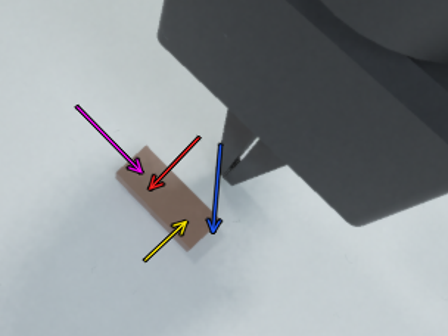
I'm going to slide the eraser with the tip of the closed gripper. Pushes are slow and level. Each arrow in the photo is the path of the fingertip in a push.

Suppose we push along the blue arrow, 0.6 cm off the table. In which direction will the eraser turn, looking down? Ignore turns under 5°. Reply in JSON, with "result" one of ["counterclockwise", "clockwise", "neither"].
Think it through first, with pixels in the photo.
The push goes from [220, 144] to [213, 232].
In the photo, it goes mostly down.
The center of mass is at [166, 198].
The push's line passes right of the center of mass.
Pushing down, right of the center of mass, turns it clockwise.
Answer: {"result": "clockwise"}
